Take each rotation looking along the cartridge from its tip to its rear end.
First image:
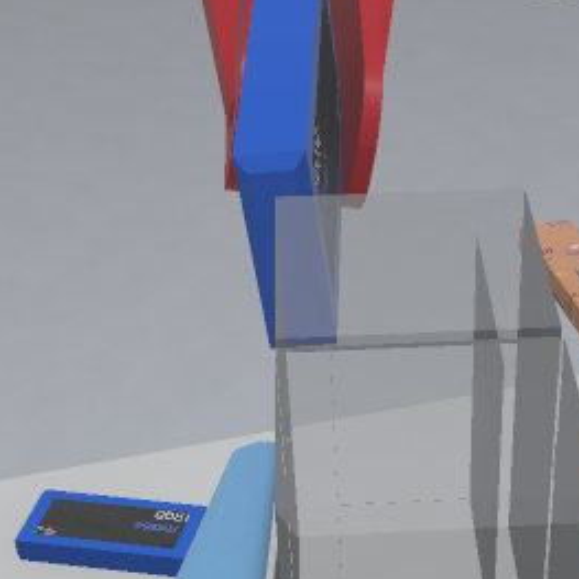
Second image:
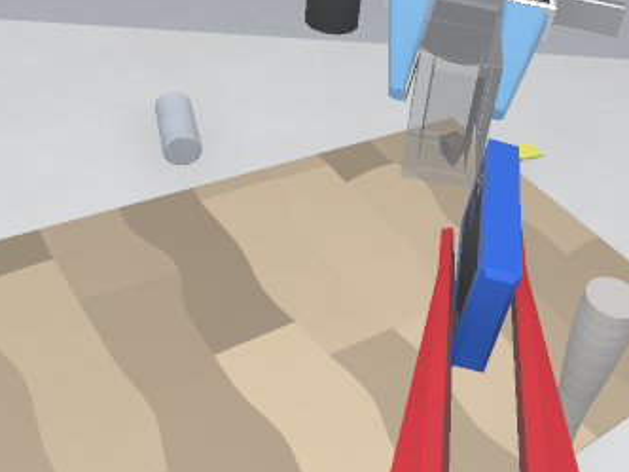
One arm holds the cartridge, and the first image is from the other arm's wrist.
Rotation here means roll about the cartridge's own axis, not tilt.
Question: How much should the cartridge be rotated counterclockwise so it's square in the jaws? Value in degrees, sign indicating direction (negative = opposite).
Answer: -17

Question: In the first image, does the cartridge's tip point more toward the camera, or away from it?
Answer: toward

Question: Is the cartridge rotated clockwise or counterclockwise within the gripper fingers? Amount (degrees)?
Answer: 17 deg counterclockwise
